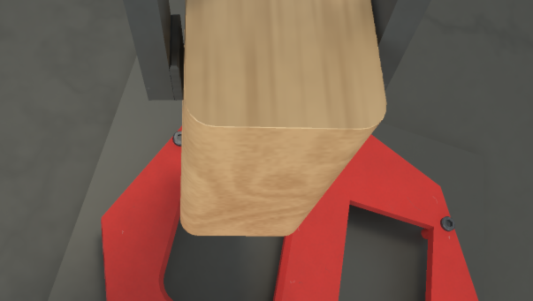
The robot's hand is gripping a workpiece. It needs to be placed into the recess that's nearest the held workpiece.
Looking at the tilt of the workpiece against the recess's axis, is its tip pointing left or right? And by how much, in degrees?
Right, 10°

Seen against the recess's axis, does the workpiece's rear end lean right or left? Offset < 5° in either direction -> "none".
Left

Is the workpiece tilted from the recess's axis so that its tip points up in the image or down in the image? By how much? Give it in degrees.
Up, 2°

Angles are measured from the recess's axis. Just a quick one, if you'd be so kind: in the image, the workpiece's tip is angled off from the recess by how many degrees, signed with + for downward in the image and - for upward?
-2°

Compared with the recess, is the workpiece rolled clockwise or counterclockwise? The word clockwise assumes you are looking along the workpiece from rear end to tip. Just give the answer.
Counterclockwise

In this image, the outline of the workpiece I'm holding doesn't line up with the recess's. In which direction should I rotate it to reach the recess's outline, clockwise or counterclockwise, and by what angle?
Clockwise, 14°.

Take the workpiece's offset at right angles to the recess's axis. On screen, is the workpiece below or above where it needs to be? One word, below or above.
above

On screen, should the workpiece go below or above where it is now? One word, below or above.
below
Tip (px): (238, 159)
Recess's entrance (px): (231, 239)
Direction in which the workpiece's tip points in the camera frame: [-0.07, 0.45, 0.89]
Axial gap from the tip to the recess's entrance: 45.1 mm
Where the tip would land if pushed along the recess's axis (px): (206, 201)
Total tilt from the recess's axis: 10°
